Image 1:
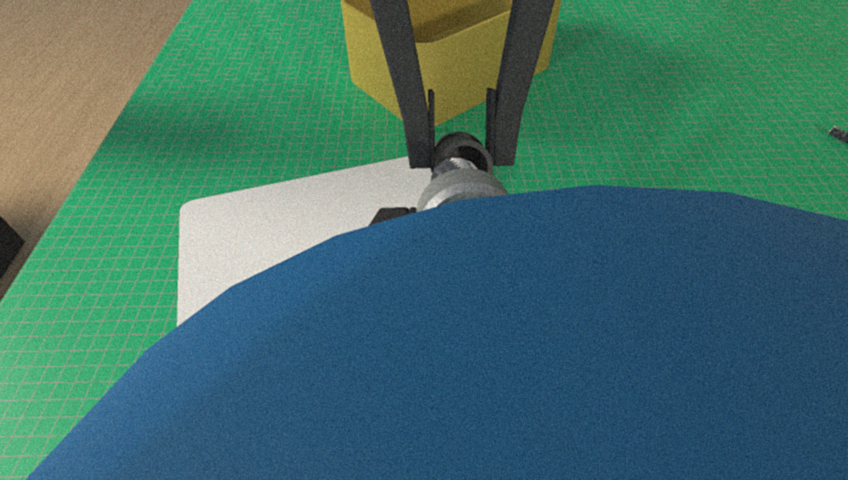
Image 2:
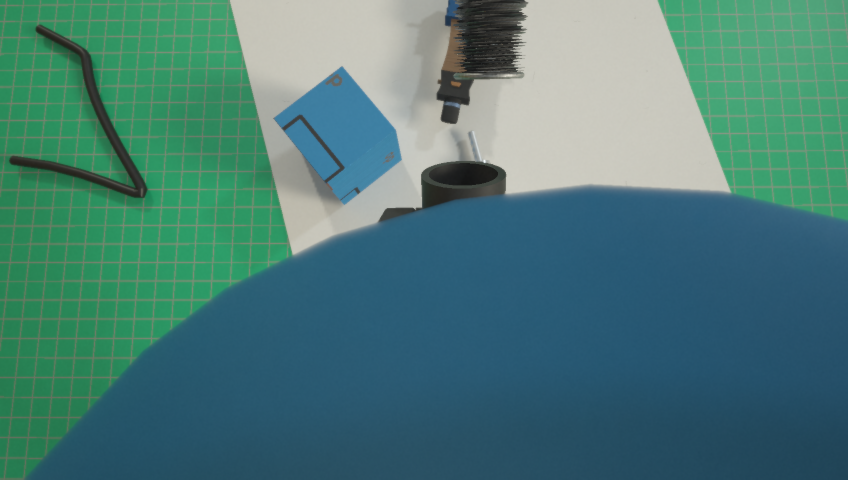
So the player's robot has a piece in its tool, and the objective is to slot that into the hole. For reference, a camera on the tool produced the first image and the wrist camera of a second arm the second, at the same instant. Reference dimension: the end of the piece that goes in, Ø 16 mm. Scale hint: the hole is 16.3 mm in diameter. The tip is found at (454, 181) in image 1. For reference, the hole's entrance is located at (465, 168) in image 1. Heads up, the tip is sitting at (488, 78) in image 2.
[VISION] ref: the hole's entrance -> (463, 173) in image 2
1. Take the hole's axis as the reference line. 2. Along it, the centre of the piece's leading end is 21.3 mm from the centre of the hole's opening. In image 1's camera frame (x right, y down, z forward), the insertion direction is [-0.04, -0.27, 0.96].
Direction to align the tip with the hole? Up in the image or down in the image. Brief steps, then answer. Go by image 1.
Tip at (454, 181), hole at (465, 168)
Gap along the axis ≈ 21.3 mm
Pushed straight in, it lands at (448, 172)
Its miss has a component of 3.0 px down in the image
Scale that way ≈ 2.83 px/mm
Offset = 3.0 / 2.83 = 1.1 mm
Answer: up

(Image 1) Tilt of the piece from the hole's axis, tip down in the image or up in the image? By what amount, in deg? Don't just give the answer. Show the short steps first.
Tip at (454, 181)
10 mm back along its center line: (457, 191)
If it were straight, that would be at (458, 187)
The difference has a component of 4.5 px down in the image
At about 3.38 px/mm, that's 4.5 / 3.38 = 1.3 mm
Its tail end leans asin(1.3 / 10) = 7° that way, so its tip points up in the image
Answer: up, 7°

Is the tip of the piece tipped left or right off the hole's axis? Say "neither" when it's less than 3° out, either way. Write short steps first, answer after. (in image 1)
Tip at (454, 181)
10 mm back along its center line: (457, 191)
If it were straight, that would be at (458, 187)
The difference has a component of 0.5 px left
At about 3.4 px/mm, that's 0.5 / 3.4 = 0.1 mm
Its tail end leans asin(0.1 / 10) = 1° that way, so its tip points right
Answer: neither

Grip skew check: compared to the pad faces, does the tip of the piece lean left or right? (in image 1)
left
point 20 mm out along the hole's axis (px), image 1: (472, 177)
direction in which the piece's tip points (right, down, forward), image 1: [-0.02, -0.39, 0.92]
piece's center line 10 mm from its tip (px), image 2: (489, 29)
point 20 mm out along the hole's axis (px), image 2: (463, 86)
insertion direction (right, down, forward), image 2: [0.04, 0.90, 0.44]
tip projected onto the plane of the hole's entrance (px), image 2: (486, 171)
